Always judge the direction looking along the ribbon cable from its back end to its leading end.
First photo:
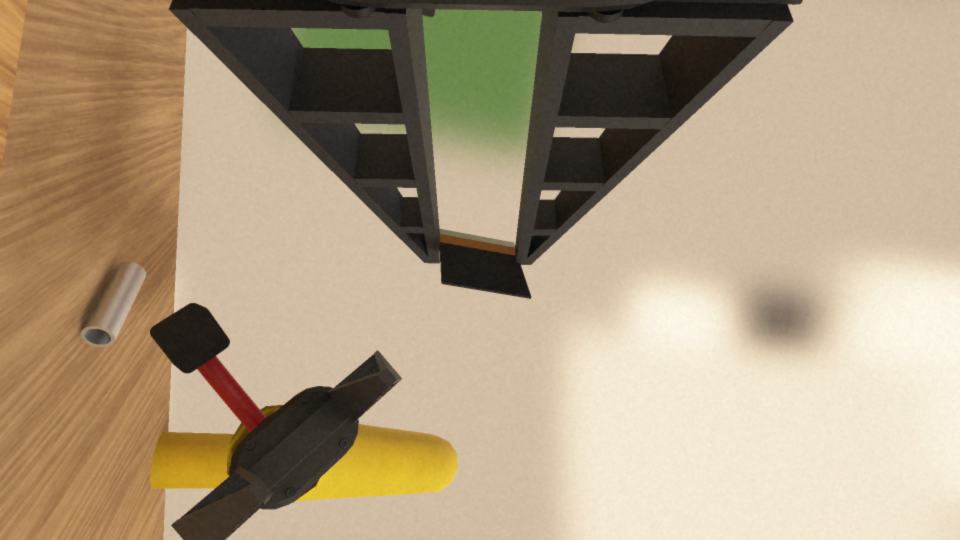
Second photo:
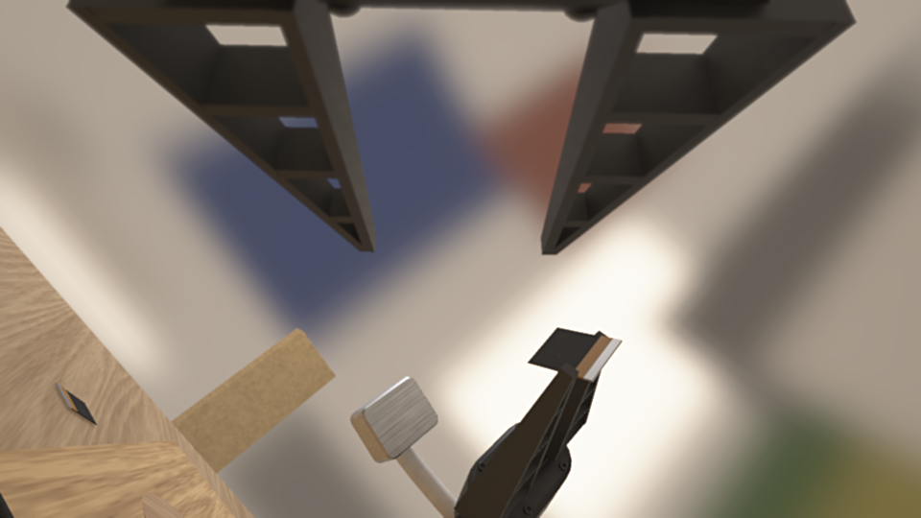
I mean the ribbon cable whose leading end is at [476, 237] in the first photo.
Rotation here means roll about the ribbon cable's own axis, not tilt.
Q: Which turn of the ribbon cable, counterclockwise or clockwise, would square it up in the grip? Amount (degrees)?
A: Counterclockwise, 12.5°
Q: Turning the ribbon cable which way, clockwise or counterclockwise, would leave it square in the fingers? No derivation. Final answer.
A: Counterclockwise
